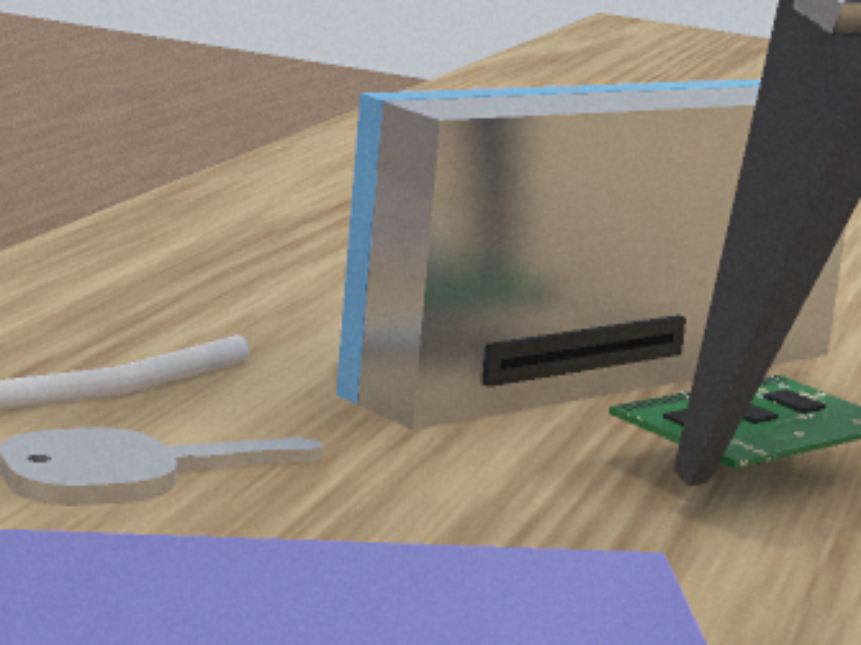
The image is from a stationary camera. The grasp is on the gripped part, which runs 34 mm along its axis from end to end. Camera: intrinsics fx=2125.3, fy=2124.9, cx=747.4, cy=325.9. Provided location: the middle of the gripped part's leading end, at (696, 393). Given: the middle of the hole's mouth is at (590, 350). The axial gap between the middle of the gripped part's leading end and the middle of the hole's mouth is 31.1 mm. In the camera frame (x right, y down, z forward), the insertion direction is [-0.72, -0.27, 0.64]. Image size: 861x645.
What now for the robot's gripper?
It's lined up and straight, so guide it straight in.
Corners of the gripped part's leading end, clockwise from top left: (610, 405), (777, 374), (776, 381), (609, 413)
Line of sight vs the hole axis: 46.7°
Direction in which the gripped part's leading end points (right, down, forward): [-0.72, -0.27, 0.64]
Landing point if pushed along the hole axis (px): (590, 349)
